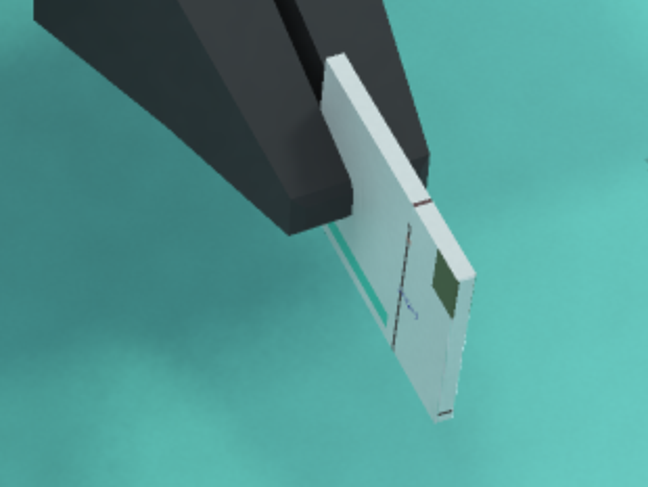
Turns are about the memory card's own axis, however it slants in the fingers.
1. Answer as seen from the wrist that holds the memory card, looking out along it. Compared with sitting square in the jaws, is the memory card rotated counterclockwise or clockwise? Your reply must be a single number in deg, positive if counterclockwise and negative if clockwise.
1.9
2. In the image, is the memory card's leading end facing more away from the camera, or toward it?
toward
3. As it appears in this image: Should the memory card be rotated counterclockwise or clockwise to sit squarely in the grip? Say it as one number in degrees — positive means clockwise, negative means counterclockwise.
-1.9
